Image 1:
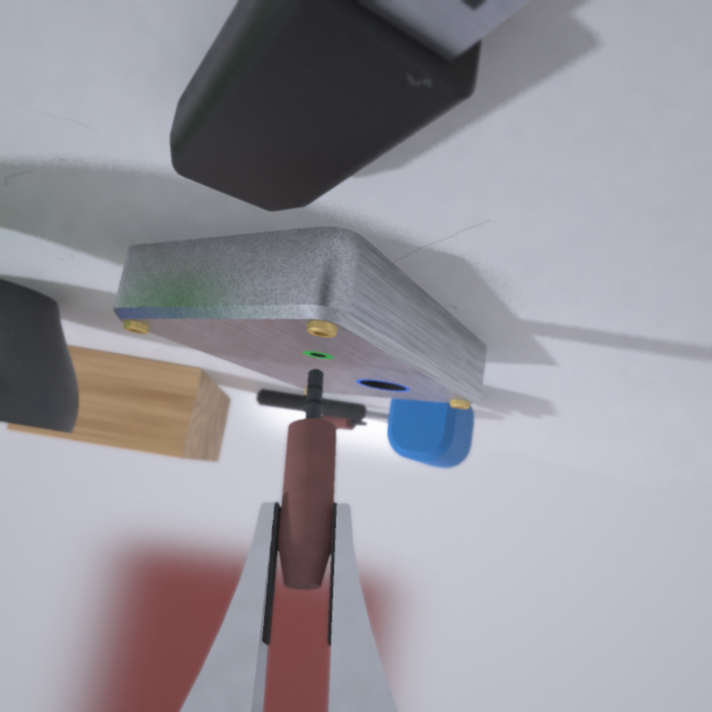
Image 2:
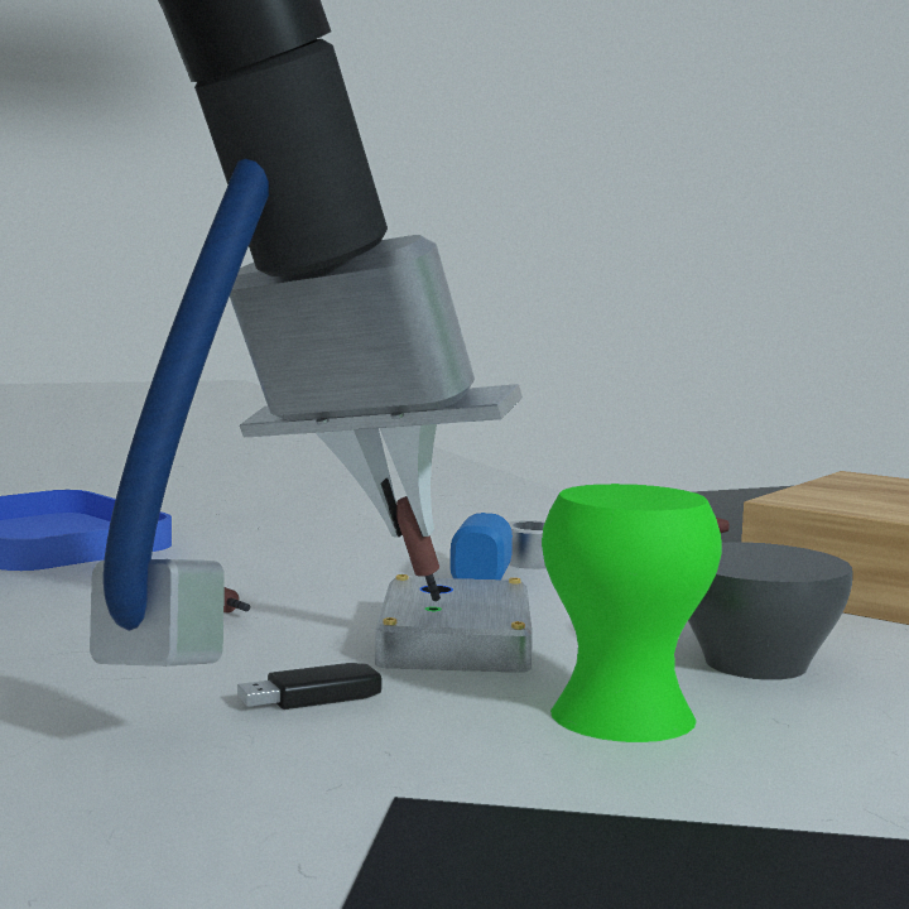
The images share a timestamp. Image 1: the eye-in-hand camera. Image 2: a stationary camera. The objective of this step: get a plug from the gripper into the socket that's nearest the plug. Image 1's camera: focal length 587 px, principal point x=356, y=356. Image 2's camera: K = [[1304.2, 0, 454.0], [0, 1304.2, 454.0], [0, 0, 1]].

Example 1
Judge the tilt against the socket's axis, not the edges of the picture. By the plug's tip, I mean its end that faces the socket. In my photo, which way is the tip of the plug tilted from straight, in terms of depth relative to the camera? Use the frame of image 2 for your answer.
Away from the camera
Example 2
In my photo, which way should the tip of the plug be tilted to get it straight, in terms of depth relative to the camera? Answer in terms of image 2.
Toward the camera
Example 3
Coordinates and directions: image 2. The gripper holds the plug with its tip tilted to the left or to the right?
The tip is tilted to the right.
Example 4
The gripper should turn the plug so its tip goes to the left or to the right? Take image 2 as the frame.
So the tip goes to the left.
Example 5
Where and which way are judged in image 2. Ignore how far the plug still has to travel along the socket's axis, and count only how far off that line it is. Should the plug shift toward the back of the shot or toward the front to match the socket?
Toward the front
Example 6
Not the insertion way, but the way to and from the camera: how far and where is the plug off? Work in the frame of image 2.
1.9 mm too far from the camera
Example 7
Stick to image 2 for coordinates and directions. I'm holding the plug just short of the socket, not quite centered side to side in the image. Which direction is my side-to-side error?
Rightward.
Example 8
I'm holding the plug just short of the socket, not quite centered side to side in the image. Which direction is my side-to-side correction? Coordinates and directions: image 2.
Leftward.
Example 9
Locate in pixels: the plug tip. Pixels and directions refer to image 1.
x=316, y=371
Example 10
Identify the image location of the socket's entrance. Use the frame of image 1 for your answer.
x=318, y=355
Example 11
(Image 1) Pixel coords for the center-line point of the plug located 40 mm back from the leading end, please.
x=304, y=555
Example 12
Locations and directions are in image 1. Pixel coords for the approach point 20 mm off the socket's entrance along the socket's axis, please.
x=302, y=445
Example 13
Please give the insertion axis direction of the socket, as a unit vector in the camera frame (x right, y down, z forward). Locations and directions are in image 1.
[0.16, -0.97, 0.20]
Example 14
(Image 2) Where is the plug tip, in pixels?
x=436, y=599
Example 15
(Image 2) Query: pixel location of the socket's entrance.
x=433, y=609
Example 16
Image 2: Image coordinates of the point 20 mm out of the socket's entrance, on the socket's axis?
x=434, y=560
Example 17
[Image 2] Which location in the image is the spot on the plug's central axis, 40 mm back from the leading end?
x=408, y=512
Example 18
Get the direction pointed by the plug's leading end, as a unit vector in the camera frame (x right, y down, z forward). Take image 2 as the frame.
[0.27, 0.89, 0.36]
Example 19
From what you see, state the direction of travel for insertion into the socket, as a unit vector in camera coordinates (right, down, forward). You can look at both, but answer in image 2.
[-0.02, 0.99, 0.15]
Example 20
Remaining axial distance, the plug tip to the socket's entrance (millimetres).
3.3 mm
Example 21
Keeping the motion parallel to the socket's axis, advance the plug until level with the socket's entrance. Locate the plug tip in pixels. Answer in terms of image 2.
x=436, y=607
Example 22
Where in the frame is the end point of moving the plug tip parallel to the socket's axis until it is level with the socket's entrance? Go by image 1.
x=318, y=357
